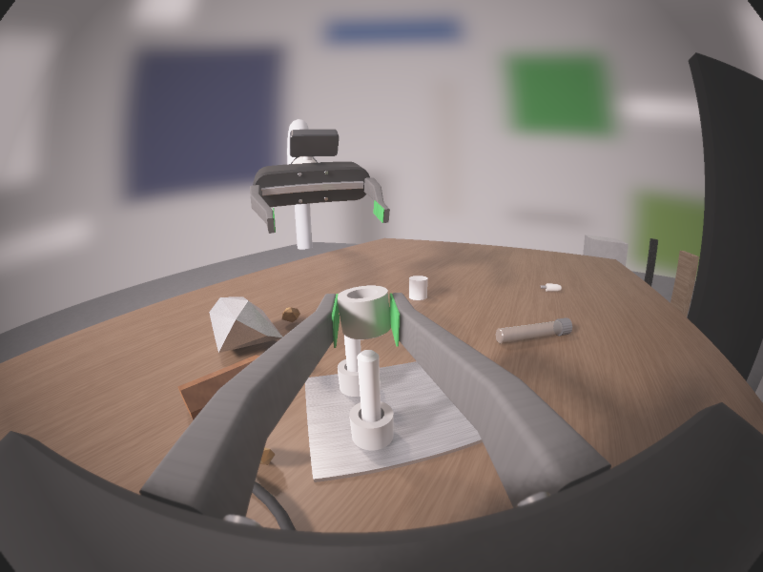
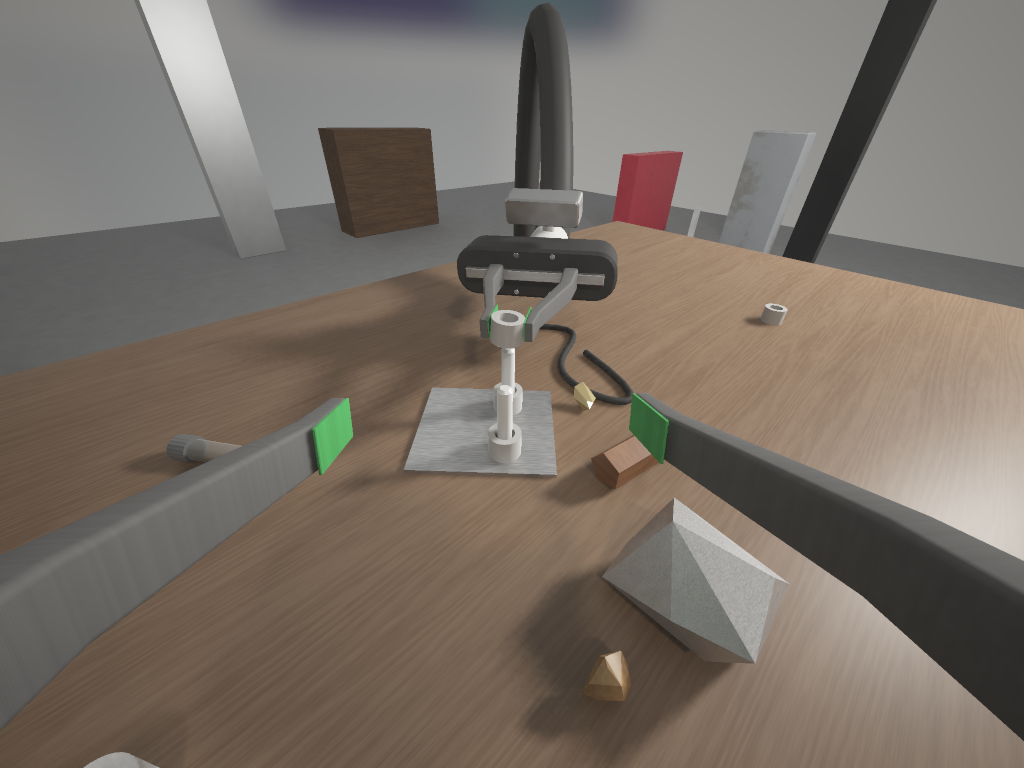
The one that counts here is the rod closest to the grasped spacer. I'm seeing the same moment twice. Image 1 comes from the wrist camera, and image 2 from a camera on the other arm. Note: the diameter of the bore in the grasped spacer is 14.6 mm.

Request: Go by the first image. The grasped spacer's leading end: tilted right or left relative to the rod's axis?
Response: Right
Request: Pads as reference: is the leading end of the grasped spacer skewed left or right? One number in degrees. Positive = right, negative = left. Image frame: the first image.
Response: 7
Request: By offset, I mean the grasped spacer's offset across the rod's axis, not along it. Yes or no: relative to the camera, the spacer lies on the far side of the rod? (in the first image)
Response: Yes
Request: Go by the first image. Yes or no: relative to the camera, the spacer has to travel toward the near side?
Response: Yes
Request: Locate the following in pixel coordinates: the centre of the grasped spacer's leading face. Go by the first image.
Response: (366,328)
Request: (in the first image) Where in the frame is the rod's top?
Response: (367,352)
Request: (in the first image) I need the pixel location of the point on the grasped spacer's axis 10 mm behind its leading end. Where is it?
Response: (364,309)
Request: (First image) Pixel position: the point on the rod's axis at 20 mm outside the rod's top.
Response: (366,314)
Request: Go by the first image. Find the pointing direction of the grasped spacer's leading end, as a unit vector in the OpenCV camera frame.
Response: [0.11, 0.95, 0.28]
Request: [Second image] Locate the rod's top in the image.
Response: (508,347)
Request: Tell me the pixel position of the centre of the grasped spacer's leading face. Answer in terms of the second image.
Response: (506,340)
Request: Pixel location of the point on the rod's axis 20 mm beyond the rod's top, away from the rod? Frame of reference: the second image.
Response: (508,324)
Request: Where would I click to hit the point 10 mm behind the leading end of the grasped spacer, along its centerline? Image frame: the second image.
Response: (507,327)
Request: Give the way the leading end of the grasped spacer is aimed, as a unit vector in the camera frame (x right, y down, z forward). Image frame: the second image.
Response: [-0.10, 0.80, 0.59]
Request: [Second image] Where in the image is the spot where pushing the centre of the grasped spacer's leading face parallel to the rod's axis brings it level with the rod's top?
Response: (506,352)
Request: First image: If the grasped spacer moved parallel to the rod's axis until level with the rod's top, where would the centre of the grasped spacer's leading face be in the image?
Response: (367,346)
